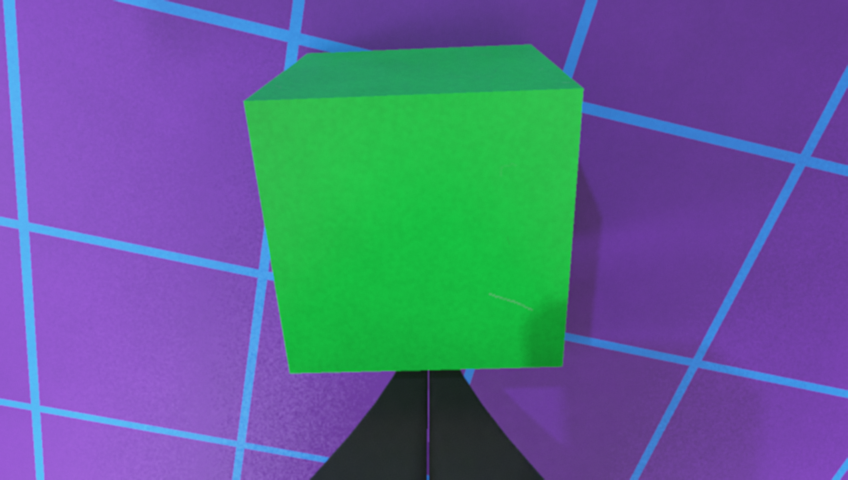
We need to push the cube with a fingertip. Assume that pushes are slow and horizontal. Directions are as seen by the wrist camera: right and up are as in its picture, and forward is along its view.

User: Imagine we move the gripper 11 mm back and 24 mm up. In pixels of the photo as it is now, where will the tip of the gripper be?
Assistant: (427, 237)

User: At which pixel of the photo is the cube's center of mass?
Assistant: (421, 193)

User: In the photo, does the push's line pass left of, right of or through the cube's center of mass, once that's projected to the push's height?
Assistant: Through it

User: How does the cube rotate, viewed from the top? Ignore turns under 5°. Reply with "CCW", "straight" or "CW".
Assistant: straight

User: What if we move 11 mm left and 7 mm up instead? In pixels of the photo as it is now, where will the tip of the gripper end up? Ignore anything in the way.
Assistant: (371, 323)
